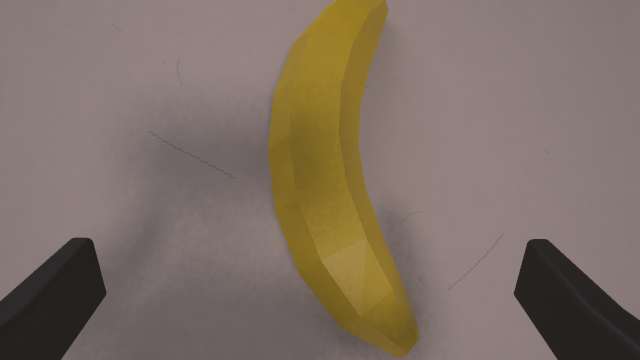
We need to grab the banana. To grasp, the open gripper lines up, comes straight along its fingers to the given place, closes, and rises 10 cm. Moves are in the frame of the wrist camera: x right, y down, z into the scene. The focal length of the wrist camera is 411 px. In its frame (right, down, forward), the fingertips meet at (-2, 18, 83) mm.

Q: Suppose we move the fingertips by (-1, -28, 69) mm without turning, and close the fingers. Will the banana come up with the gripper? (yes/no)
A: yes

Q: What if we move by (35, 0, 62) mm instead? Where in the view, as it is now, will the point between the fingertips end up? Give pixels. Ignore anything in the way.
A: (414, 230)

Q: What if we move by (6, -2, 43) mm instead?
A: (334, 232)

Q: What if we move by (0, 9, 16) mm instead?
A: (312, 290)

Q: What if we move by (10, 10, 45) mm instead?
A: (348, 268)

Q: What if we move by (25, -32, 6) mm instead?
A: (426, 115)

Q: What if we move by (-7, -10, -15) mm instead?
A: (265, 231)
